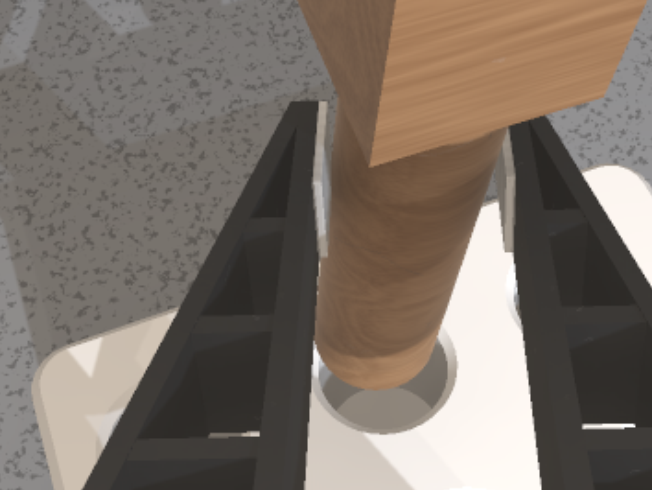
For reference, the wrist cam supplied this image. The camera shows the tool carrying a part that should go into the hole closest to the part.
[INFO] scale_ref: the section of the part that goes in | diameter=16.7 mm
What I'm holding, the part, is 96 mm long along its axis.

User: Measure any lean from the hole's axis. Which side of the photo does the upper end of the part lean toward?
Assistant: The right.
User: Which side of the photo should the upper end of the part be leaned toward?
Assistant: The left.
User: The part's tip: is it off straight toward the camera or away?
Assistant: Away, by 7°.
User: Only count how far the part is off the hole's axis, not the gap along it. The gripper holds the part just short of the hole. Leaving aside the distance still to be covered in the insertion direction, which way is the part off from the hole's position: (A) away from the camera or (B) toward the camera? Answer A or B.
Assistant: B
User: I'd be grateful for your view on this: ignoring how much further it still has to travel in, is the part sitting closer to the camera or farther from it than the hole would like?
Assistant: closer
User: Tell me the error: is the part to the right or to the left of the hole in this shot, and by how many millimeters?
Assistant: To the left, 1.1 millimeters
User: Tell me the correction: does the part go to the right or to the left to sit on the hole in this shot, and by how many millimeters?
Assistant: To the right, 1.1 millimeters
